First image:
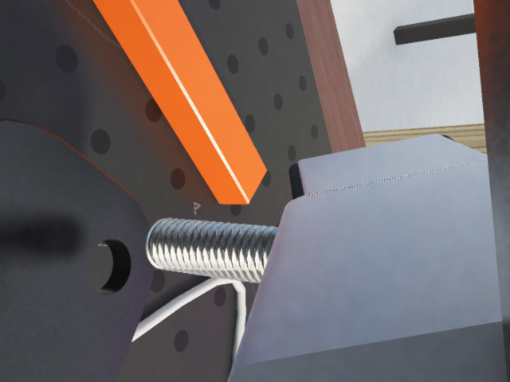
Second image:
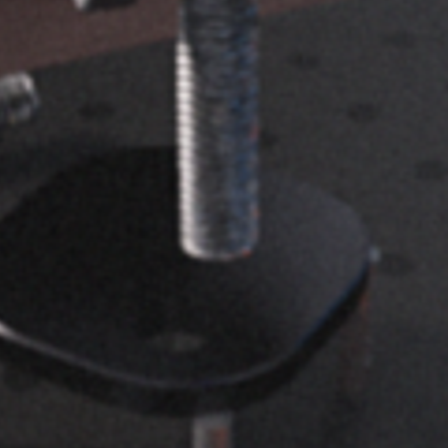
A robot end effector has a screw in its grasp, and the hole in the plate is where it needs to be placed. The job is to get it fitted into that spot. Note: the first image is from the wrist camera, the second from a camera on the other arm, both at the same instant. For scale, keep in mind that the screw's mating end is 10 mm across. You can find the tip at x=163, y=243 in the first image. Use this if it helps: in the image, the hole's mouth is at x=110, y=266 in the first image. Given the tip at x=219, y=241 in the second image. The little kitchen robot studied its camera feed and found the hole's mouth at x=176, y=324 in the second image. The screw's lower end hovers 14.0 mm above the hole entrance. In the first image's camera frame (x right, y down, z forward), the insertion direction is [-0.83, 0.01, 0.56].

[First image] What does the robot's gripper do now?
Tilt the screw's rear end 2° up in the image and 3° farther from the camera, pivoting on its tip. Move the screw 0.0054 m down in the image. Then slide it straight in.
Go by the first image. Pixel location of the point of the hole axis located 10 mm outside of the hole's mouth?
x=145, y=270
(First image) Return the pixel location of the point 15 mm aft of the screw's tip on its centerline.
x=222, y=250
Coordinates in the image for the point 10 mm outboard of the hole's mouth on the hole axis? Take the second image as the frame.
x=177, y=263
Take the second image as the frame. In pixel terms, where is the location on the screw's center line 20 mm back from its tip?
x=218, y=104
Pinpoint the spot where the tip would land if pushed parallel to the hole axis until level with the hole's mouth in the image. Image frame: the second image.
x=216, y=327
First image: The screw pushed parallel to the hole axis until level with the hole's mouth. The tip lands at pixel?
x=112, y=240
